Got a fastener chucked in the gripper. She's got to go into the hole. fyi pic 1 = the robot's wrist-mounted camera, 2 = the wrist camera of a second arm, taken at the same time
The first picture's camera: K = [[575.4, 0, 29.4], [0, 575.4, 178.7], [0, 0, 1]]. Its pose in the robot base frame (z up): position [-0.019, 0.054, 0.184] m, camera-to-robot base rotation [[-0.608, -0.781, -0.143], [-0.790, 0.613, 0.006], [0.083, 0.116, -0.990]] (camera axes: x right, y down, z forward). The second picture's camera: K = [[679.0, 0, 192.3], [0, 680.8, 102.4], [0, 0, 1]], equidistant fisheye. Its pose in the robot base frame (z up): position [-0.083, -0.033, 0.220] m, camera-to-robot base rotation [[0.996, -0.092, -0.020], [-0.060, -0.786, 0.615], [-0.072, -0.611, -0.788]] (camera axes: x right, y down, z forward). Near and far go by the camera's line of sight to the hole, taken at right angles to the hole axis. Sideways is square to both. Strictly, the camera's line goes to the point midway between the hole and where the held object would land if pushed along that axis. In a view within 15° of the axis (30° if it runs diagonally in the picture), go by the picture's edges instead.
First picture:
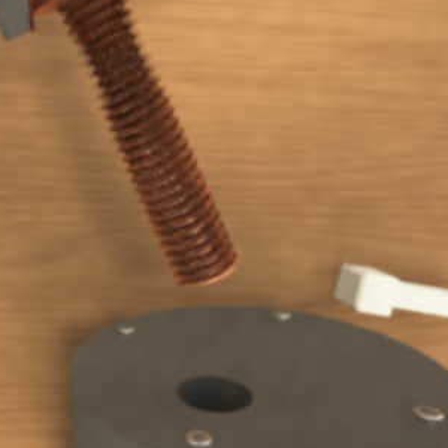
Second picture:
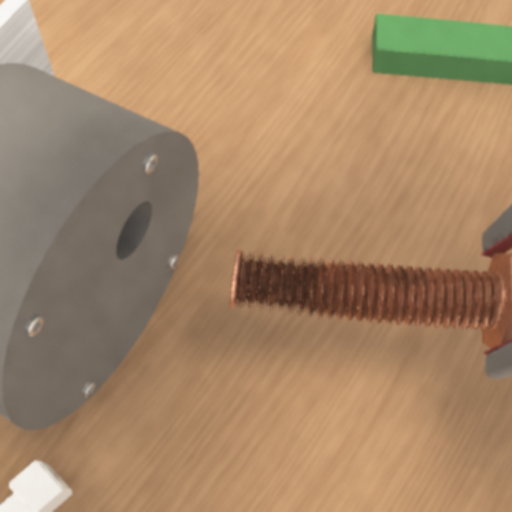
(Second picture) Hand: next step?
Tilt the fastener's back end 19 deg toward the bottom of the picture and 8 deg nearer to the camera, pivoting on its tip. Shift the fastener 0.6 mm nearer to the camera. Then push it straight in.
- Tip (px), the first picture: (206, 271)
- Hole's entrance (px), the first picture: (213, 393)
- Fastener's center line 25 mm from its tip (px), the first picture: (165, 174)
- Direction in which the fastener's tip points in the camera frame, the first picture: [0.42, 0.90, 0.13]
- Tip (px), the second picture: (233, 278)
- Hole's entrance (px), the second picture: (134, 230)
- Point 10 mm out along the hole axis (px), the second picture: (166, 247)
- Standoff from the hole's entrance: 29.9 mm
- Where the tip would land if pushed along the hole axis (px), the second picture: (136, 229)
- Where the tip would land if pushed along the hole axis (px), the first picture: (210, 392)
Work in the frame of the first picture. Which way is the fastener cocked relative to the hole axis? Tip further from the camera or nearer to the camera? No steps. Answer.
Further
